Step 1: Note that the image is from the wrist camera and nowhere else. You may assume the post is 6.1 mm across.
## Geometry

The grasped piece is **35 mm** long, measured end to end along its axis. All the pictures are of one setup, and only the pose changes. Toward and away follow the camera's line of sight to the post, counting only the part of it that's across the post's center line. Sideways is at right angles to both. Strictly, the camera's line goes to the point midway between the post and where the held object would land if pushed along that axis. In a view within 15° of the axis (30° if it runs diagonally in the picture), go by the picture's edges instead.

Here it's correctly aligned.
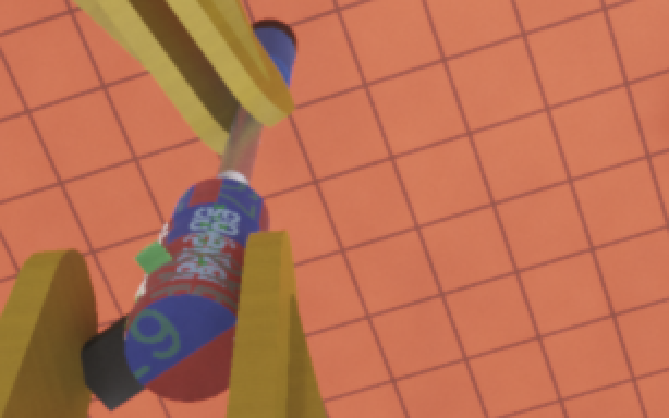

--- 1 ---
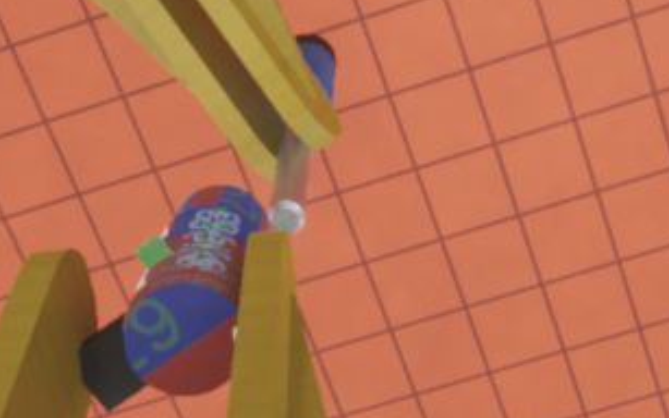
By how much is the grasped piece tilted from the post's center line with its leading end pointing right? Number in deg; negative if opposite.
1
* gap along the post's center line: 3.2 mm

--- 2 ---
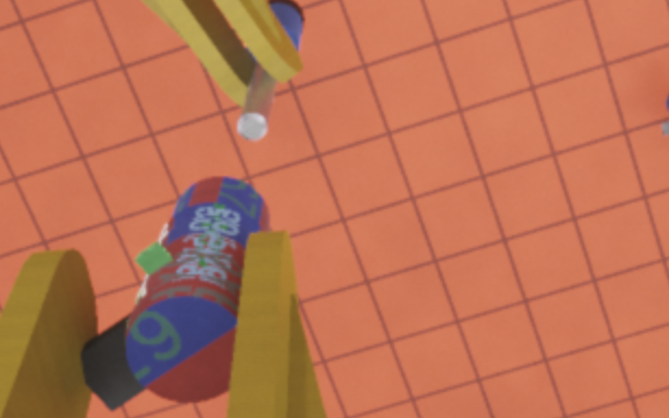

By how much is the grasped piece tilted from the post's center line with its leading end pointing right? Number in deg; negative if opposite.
0

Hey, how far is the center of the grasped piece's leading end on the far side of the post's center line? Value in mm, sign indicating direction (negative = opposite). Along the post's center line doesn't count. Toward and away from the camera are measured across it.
-3.1
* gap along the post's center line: 48.3 mm

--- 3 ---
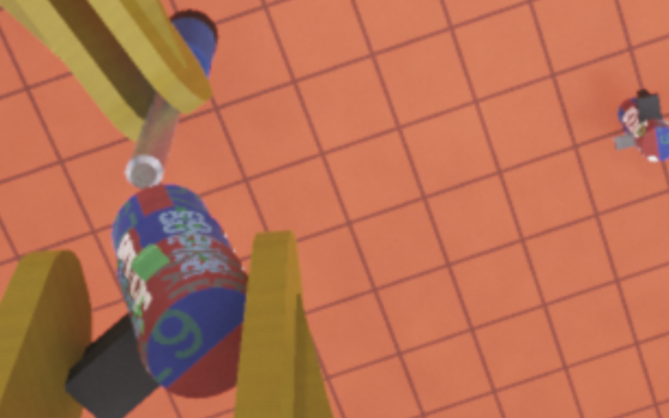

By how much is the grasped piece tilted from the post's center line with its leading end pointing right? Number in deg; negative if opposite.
-15

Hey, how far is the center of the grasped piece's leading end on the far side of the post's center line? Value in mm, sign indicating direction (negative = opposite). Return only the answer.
2.2
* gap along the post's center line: 13.0 mm

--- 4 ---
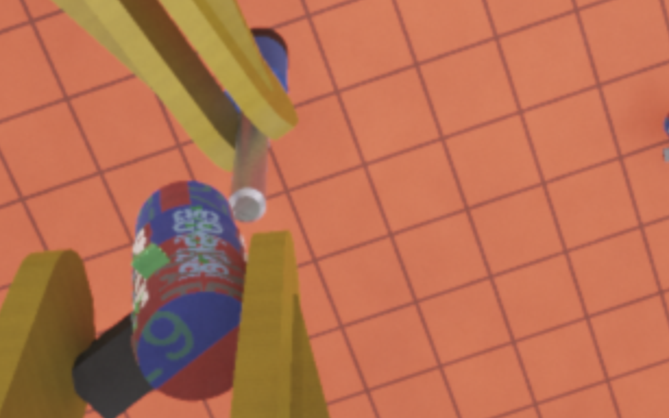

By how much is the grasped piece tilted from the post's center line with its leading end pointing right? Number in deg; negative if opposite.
-8

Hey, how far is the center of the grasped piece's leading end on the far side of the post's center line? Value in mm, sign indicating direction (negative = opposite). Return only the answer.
2.2
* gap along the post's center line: 3.8 mm

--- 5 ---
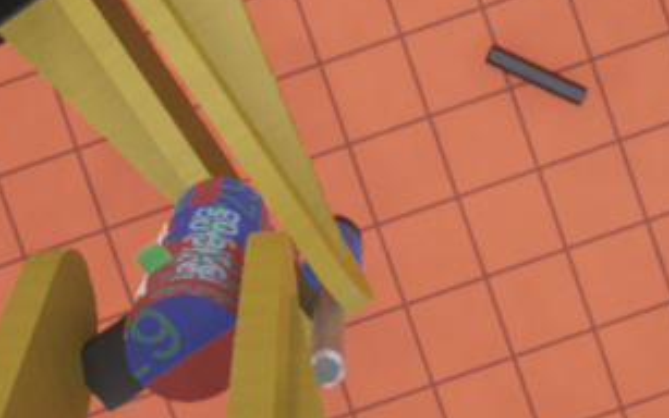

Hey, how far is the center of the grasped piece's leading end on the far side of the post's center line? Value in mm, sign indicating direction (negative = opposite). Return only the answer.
-20.6
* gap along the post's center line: 4.6 mm

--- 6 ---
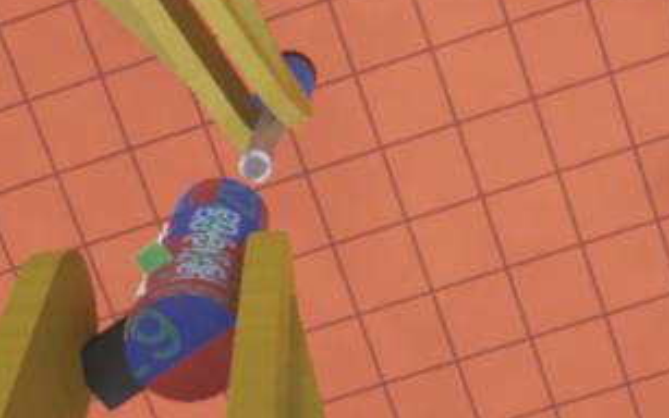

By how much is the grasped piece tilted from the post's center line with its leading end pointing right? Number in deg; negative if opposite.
-3
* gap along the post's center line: 29.6 mm

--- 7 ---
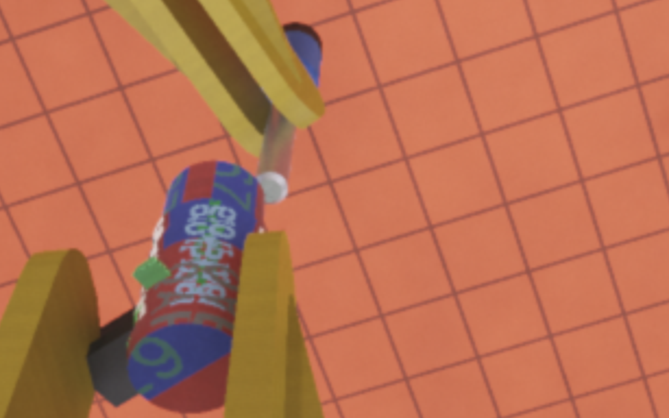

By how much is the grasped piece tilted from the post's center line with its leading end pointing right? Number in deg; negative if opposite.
-4

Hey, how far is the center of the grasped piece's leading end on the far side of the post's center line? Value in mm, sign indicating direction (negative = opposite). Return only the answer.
-3.9
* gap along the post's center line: 16.0 mm
